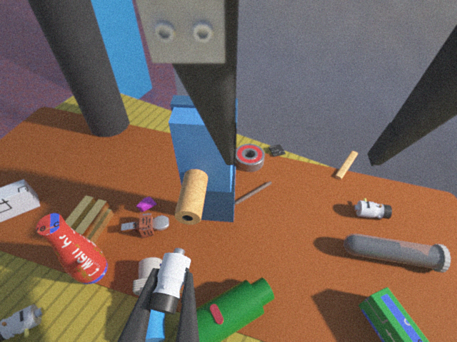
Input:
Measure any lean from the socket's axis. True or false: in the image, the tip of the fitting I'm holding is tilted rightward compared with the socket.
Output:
True
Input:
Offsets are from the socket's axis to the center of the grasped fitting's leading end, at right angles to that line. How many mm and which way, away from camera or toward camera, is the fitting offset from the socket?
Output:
3.4 mm toward the camera.
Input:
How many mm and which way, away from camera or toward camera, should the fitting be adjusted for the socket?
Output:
3.4 mm away from the camera.
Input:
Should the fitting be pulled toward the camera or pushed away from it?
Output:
pushed
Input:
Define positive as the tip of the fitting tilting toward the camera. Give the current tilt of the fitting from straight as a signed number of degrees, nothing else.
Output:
7
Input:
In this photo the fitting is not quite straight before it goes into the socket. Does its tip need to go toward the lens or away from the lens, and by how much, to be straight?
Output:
Away from the lens, 7°
